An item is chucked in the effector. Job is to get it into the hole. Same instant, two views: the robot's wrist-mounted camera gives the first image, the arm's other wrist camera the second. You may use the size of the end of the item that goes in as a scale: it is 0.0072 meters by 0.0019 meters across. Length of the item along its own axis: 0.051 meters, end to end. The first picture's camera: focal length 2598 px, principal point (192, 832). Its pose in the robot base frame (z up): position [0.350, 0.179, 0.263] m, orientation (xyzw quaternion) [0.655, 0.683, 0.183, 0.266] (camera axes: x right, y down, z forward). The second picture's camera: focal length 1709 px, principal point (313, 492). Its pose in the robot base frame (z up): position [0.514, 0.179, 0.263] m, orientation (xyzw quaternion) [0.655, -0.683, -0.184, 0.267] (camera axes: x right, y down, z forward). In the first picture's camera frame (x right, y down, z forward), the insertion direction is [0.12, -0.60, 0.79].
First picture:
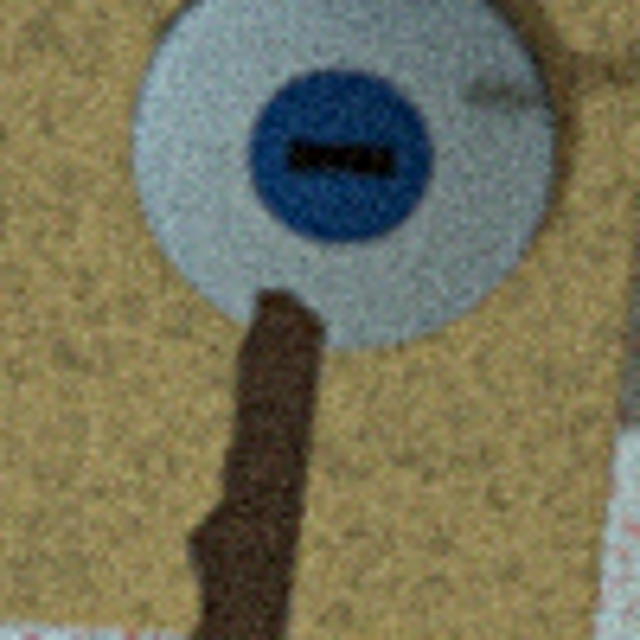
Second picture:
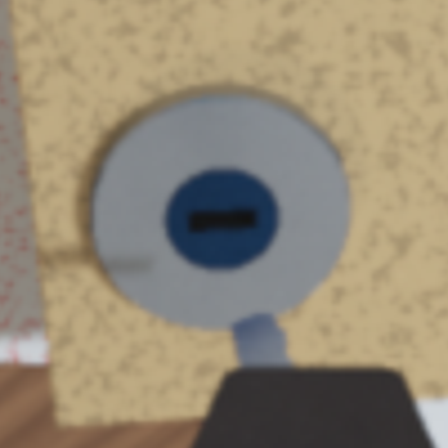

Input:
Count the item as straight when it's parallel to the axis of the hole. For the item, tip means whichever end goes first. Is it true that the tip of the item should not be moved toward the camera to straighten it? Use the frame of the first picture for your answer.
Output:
Yes

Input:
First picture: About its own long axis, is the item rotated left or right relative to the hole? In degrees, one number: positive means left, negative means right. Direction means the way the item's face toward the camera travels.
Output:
0
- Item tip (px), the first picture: (273, 300)
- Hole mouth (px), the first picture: (340, 158)
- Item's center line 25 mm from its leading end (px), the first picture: (232, 584)
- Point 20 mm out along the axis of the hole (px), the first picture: (315, 282)
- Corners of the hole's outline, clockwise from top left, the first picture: (284, 137), (397, 143), (396, 179), (283, 173)
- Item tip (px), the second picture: (263, 322)
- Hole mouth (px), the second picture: (222, 220)
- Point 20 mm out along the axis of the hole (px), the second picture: (238, 311)
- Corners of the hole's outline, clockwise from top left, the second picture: (186, 211), (256, 207), (257, 228), (187, 232)
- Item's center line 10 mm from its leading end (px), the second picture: (272, 353)
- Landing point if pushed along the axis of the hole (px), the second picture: (243, 218)
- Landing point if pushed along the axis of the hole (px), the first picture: (305, 158)

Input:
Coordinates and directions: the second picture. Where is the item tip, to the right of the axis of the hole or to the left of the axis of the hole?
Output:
Right

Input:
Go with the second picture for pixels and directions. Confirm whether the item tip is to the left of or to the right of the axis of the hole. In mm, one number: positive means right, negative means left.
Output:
2
